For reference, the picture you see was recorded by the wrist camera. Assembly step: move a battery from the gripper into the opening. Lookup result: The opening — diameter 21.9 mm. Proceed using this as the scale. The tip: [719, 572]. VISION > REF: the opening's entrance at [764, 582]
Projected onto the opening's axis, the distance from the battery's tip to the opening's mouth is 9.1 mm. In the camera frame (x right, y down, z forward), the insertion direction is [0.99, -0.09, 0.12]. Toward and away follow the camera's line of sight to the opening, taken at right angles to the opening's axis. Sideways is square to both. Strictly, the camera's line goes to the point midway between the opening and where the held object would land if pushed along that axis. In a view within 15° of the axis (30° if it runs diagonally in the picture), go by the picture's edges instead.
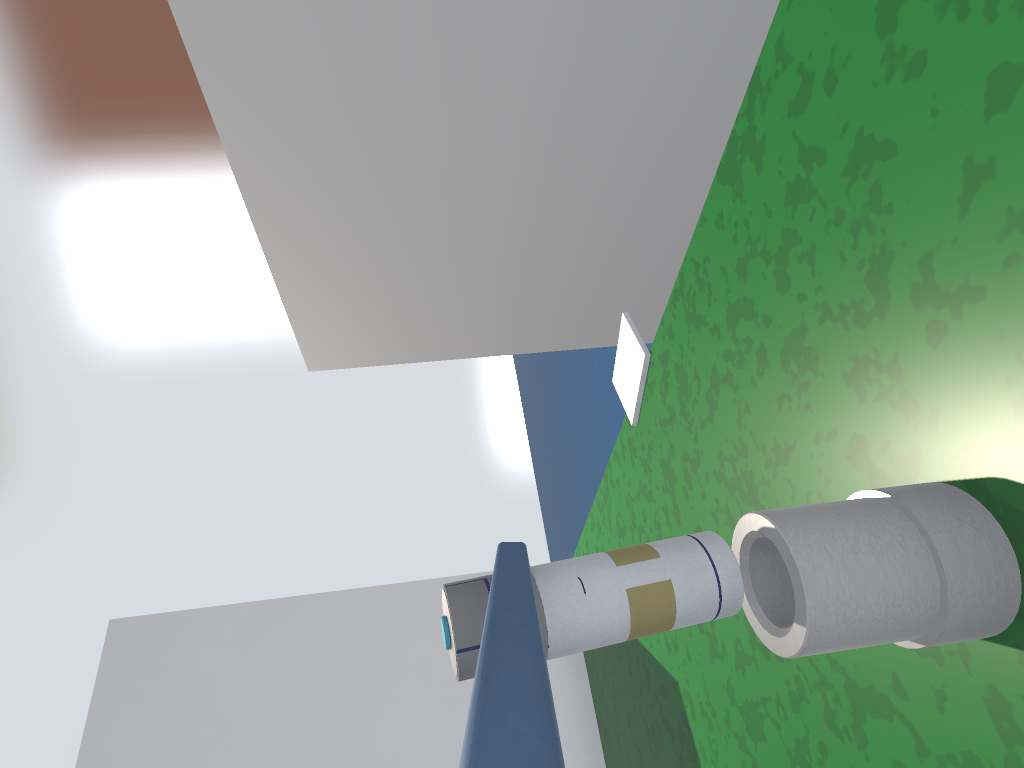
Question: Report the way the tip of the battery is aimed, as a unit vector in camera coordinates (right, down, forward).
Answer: [0.96, -0.12, 0.24]
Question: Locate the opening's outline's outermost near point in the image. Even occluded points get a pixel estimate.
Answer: [787, 580]
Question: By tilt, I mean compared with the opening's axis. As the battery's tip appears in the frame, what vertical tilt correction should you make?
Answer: Tip tilted down
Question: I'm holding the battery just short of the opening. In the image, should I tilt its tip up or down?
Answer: Down
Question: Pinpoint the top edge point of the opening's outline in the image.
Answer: [753, 538]
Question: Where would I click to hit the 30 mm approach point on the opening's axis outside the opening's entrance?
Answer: [649, 598]
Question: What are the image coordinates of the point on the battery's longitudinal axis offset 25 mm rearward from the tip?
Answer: [630, 592]
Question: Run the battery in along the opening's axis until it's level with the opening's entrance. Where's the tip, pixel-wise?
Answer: [753, 567]
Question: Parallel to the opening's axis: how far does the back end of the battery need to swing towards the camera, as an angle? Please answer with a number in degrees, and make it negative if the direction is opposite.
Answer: -6
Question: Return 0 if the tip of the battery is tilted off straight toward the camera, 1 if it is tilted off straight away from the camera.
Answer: 1
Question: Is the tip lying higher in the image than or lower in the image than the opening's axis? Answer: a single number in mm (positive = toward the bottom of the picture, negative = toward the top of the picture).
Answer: -4
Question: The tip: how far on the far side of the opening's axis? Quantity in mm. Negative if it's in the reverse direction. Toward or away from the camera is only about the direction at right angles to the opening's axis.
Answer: 4
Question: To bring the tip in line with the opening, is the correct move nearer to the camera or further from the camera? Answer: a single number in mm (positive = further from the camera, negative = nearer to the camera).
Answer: -4
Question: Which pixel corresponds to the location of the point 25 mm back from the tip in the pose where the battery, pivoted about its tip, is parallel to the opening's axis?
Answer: [625, 584]
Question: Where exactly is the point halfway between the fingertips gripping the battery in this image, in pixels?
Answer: [512, 588]
